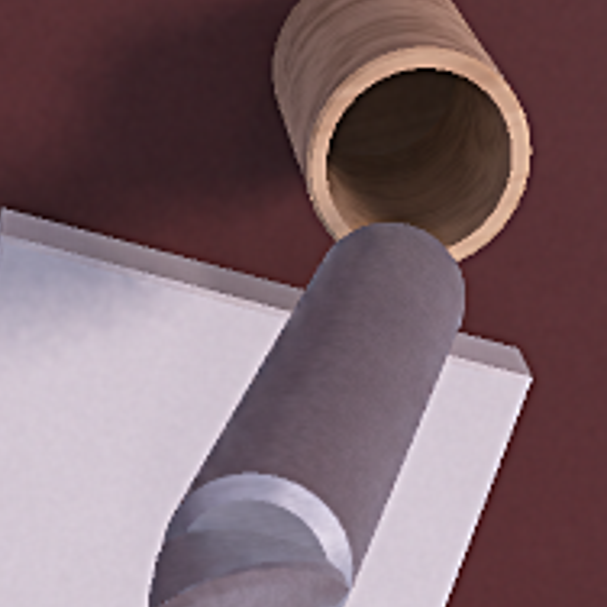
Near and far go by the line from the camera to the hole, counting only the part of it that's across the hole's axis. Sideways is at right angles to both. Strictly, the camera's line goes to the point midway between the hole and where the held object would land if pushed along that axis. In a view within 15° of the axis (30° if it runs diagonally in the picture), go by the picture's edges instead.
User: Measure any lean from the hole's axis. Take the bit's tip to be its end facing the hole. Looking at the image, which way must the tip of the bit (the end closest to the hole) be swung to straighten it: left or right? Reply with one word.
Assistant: left

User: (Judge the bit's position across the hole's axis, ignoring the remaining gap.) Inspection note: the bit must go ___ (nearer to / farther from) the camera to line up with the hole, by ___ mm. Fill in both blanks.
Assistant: Nearer to, 5 mm

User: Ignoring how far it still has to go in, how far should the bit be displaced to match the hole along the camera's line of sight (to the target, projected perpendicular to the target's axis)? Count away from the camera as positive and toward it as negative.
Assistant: -5 mm

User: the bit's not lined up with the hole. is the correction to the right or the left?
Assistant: to the right

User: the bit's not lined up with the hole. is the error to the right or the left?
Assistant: to the left

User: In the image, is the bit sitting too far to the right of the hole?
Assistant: No
